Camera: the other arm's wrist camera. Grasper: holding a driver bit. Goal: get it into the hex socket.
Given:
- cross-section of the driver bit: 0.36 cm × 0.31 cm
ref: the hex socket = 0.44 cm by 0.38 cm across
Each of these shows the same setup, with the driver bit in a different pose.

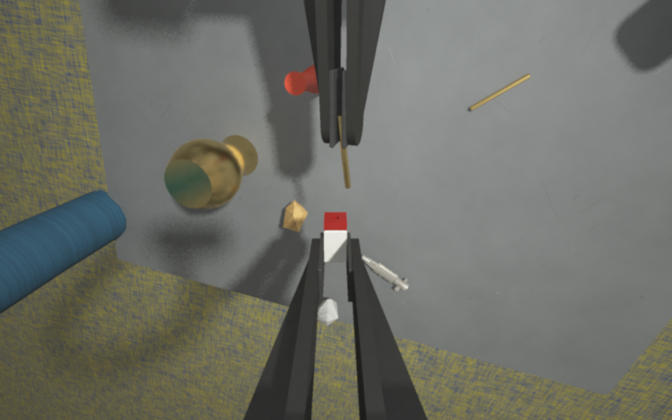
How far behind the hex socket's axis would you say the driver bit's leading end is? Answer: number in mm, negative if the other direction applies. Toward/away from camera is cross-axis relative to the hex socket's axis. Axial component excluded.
7.6
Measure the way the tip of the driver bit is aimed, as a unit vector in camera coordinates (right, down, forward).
[0.12, 0.88, 0.46]

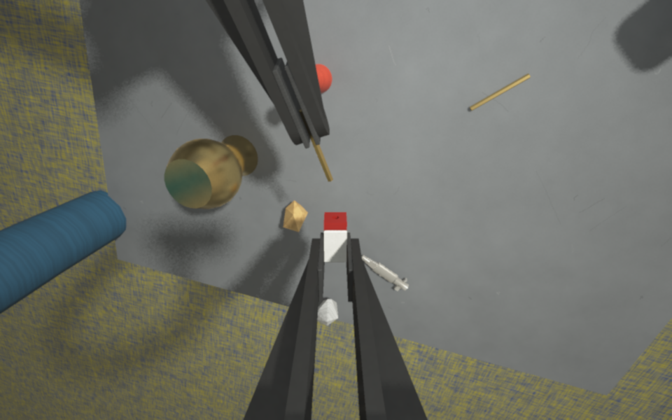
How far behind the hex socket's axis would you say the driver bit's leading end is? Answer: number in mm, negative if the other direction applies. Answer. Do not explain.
-1.5
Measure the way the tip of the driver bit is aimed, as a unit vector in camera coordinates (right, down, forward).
[0.31, 0.74, 0.59]

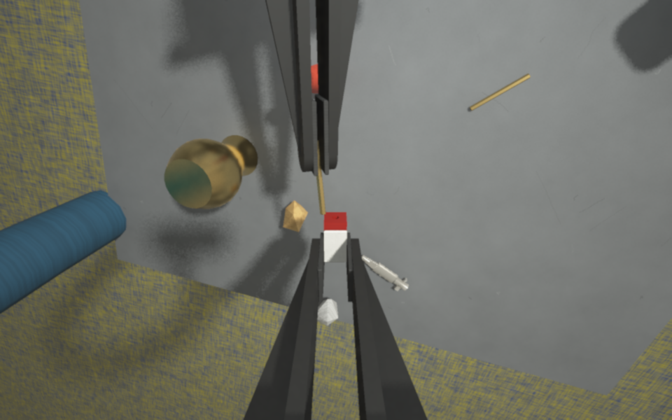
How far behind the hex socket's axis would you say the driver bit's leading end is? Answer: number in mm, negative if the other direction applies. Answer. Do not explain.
-2.1
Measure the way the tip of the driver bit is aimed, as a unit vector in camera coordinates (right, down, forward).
[0.08, 0.94, 0.34]

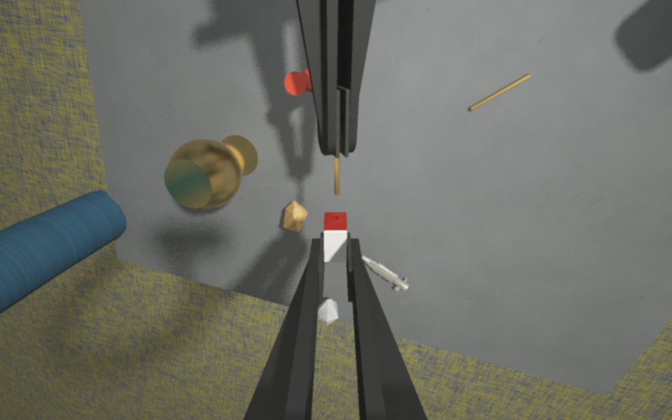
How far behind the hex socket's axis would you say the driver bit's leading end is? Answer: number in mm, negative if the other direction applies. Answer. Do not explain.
19.7
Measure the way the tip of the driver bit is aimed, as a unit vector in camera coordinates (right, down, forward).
[0.01, 0.94, 0.33]

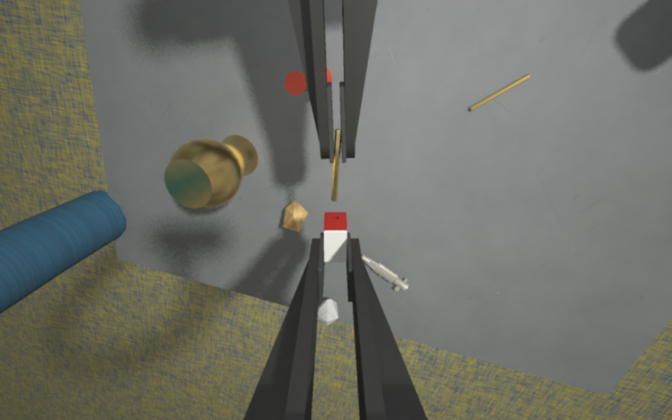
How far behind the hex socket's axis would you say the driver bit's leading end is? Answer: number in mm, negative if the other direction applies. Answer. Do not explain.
4.0
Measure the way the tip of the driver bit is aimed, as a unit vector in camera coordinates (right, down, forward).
[-0.06, 0.88, 0.47]

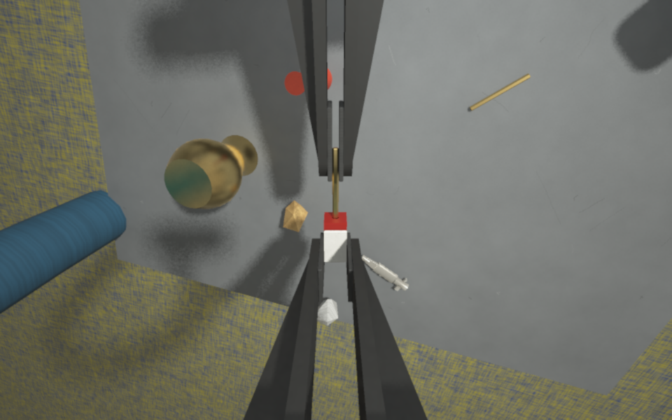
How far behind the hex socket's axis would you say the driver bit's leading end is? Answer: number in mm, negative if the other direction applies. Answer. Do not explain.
0.0
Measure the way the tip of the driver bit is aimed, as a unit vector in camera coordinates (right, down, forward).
[0.00, 0.88, 0.47]

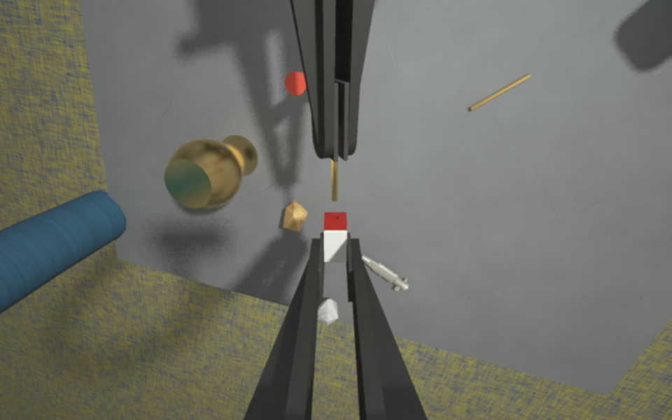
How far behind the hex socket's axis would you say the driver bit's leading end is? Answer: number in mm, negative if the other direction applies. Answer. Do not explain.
0.0
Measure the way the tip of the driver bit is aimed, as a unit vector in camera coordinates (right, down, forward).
[0.00, 0.88, 0.47]

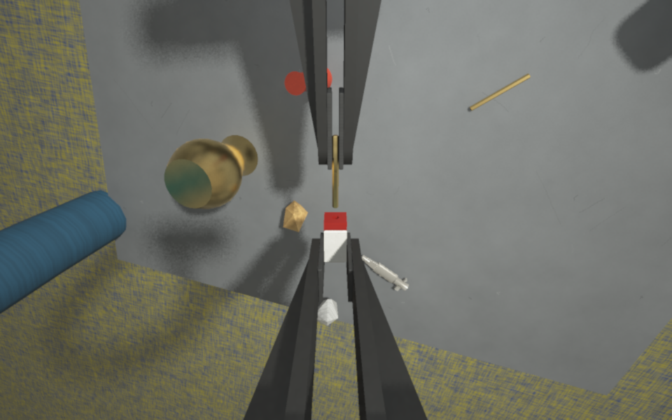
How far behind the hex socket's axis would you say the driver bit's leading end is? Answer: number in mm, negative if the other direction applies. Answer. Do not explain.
0.0
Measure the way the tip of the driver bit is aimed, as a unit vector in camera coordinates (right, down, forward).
[0.00, 0.88, 0.47]
